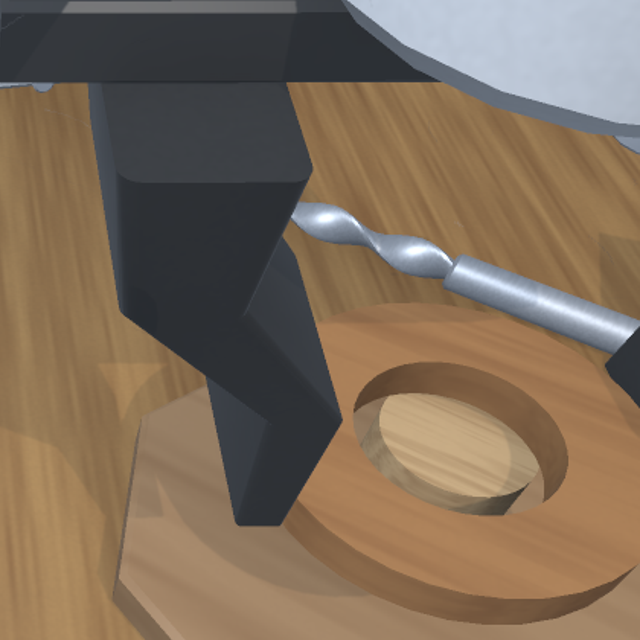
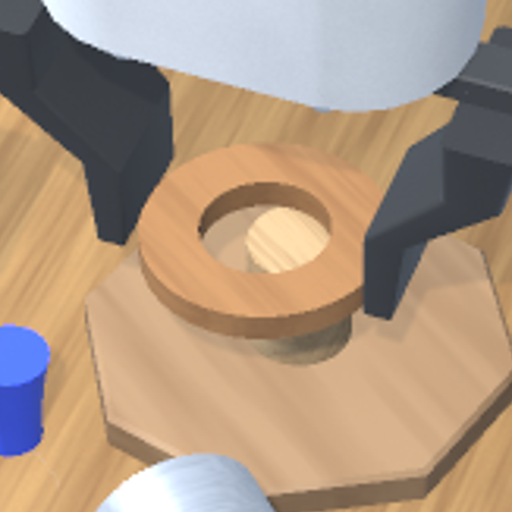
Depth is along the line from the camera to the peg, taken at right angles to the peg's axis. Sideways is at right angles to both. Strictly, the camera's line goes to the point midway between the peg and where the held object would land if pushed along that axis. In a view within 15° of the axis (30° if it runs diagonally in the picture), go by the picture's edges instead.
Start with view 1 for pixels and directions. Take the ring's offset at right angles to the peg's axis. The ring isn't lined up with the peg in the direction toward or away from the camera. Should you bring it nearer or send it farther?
Farther
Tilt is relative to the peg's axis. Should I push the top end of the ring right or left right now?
Right
